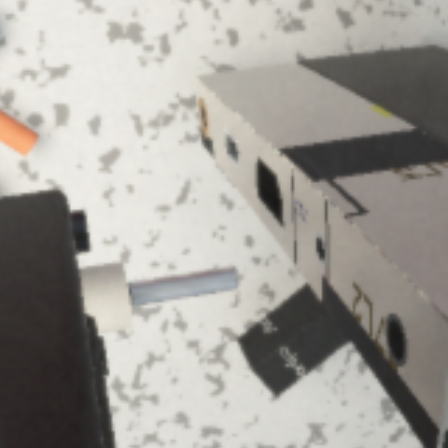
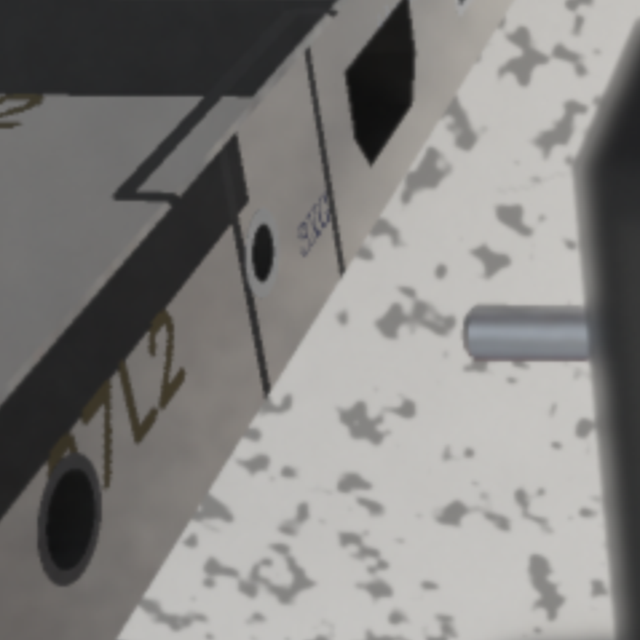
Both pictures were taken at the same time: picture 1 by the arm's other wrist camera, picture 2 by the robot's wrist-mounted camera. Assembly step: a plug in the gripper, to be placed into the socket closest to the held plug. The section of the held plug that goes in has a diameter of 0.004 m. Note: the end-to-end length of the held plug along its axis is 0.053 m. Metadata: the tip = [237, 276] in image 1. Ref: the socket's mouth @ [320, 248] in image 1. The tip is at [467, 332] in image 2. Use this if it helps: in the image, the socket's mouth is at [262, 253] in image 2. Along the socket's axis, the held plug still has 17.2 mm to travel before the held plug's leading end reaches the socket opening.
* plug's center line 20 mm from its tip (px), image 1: [115, 296]
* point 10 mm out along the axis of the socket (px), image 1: [266, 258]
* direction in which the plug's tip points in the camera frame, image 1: [0.99, -0.15, -0.06]
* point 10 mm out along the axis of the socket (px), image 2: [396, 254]
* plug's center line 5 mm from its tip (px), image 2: [538, 333]
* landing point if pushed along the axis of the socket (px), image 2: [225, 330]
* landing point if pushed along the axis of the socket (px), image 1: [337, 259]
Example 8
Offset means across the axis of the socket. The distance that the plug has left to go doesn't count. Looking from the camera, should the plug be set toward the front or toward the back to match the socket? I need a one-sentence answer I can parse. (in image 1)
It should be set toward the back.
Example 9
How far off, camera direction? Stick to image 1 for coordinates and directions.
8.3 mm too close to the camera.
